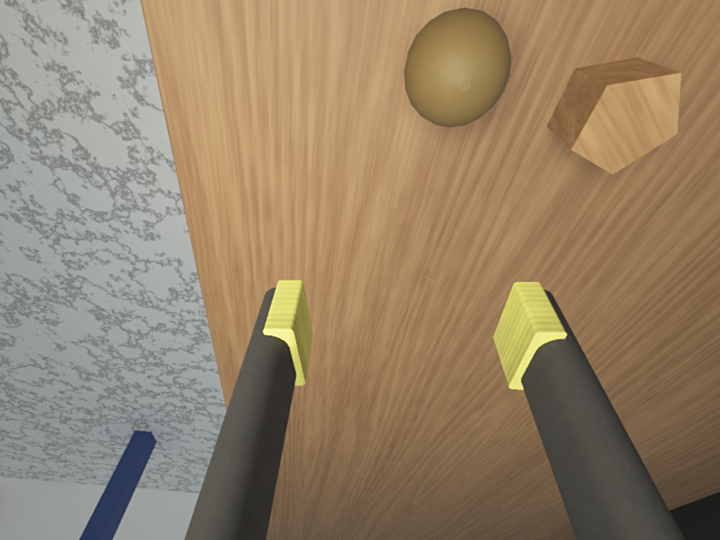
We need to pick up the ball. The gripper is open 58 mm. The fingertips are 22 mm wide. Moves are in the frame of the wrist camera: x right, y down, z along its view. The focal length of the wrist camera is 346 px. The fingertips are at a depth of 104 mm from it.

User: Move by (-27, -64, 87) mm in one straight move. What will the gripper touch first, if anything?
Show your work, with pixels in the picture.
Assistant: Path of the gripper's tip: (404, 310) to (334, 177)
Height above the table: 187 mm to 80 mm
Nothing is in the way.
Answer: Nothing

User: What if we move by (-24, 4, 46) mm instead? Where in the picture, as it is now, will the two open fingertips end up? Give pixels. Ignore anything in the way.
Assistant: (269, 307) and (402, 308)

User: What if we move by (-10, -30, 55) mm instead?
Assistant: (305, 230) and (431, 230)

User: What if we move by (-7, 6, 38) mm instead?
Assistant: (305, 314) and (446, 316)

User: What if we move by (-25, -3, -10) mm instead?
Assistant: (211, 304) and (423, 306)
